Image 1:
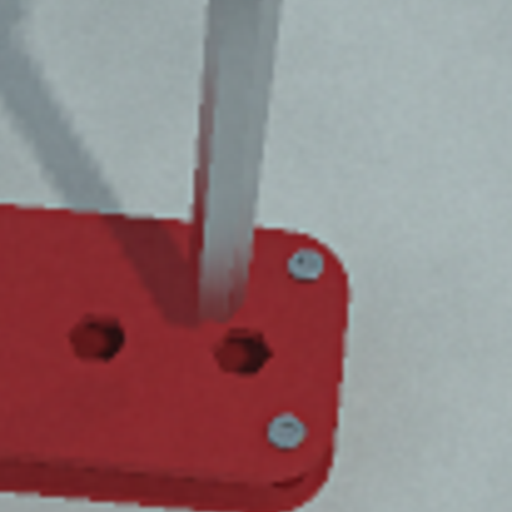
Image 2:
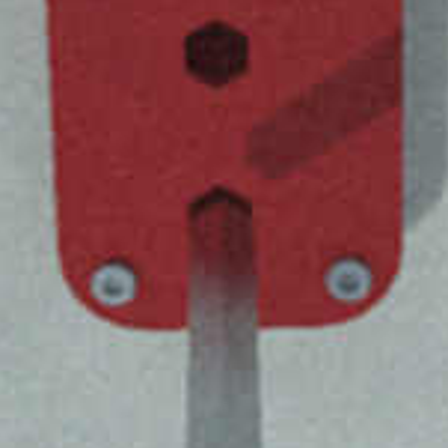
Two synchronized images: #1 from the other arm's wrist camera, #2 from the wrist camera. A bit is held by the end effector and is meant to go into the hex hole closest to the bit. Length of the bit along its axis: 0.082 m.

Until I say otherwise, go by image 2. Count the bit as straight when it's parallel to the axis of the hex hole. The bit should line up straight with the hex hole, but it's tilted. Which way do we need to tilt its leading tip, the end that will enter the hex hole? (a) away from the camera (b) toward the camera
a
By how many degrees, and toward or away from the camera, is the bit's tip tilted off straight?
4 degrees, toward the camera.
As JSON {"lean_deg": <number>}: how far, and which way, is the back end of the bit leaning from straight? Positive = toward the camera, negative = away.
{"lean_deg": -4}
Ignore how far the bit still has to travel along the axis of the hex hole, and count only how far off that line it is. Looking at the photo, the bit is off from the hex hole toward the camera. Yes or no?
Yes
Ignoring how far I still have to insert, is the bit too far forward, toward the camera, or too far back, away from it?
It's too far forward.
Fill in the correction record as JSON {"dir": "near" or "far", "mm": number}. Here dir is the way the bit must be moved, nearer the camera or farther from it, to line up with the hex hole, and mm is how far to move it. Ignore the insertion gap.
{"dir": "far", "mm": 3.0}
